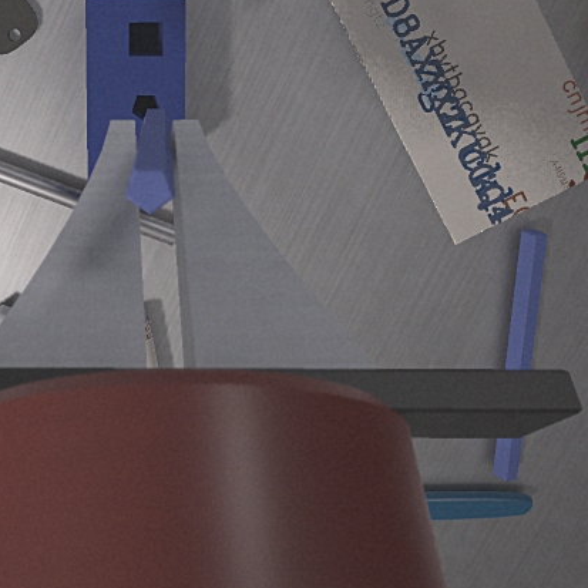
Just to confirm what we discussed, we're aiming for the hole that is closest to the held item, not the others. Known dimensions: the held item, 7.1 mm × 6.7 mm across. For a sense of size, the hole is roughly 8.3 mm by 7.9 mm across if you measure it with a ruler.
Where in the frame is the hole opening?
(146,107)
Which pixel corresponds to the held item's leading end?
(156,120)
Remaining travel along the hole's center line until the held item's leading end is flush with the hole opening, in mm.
Can't tell exactly when looking along the axis: probably 15 to 37 mm. A side view would settle it.
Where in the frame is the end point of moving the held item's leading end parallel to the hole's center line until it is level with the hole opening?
(149,108)
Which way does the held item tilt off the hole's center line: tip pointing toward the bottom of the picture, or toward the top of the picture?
down
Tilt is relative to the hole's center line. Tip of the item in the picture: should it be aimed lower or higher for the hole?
higher
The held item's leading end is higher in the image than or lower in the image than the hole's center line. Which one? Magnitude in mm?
0.3 mm lower
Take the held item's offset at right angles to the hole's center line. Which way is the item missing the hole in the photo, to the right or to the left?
It's missing it to the right.
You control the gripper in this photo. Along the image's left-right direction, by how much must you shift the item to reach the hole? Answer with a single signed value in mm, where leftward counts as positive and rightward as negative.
+1.0 mm
